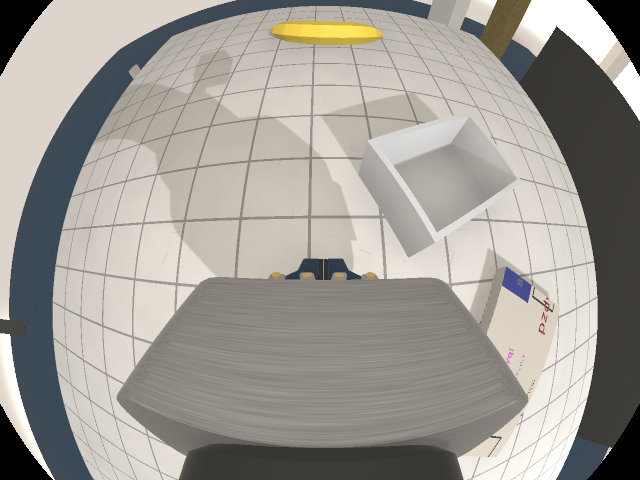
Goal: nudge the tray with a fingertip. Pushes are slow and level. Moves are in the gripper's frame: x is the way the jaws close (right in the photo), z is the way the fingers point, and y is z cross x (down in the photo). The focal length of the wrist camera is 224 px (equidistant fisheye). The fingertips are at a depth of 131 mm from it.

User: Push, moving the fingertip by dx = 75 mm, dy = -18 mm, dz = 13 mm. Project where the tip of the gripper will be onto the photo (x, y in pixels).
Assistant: (435, 234)

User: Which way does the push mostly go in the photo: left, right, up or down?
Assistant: right

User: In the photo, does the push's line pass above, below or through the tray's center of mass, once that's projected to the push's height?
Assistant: Below it

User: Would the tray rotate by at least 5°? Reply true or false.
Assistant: true
